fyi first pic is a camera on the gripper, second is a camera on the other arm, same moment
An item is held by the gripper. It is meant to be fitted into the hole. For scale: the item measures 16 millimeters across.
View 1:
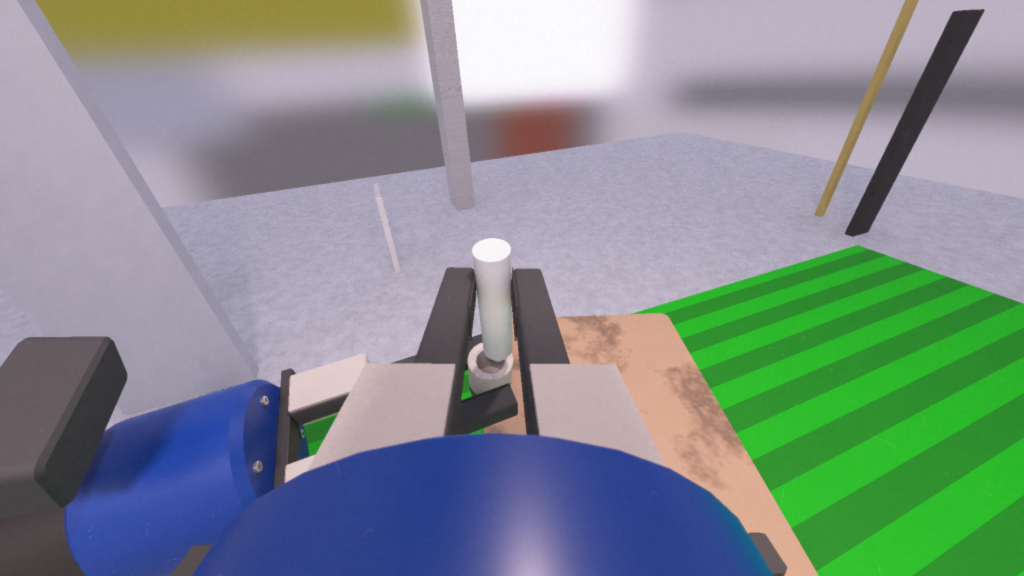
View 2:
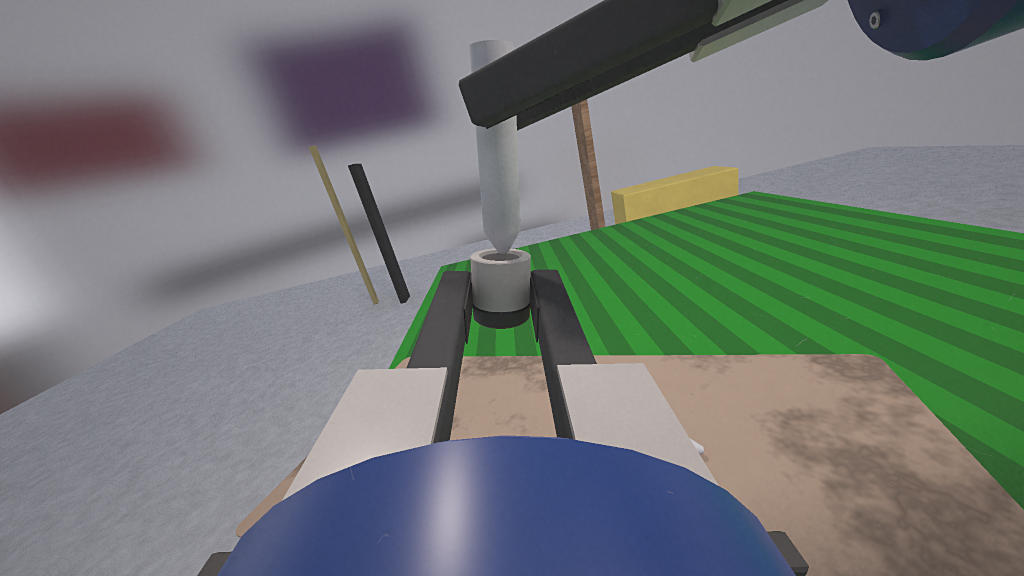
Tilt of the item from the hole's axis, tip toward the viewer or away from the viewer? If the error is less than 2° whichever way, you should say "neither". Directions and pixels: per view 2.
away

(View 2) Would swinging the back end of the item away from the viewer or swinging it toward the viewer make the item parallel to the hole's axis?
away

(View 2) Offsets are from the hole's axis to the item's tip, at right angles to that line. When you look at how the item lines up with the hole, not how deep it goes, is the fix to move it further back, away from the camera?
No

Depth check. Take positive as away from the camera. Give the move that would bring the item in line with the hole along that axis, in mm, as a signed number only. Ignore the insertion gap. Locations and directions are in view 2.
-4

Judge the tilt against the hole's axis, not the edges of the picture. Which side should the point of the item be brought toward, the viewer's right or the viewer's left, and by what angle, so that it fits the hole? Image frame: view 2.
The viewer's left, 2°

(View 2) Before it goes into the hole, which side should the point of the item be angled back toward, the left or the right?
It should be angled back toward the left.
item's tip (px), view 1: (498, 358)
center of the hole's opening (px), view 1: (490, 359)
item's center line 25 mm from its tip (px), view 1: (496, 329)
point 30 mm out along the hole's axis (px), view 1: (490, 325)
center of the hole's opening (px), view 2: (500, 255)
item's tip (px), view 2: (503, 251)
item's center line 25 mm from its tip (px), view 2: (499, 193)
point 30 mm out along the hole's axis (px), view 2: (499, 182)
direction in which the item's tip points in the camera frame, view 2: [0.05, 0.92, 0.38]
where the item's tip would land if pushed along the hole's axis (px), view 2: (503, 252)
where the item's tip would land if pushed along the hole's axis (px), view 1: (498, 358)

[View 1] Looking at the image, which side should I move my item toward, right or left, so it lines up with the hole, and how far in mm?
Left, 5 mm
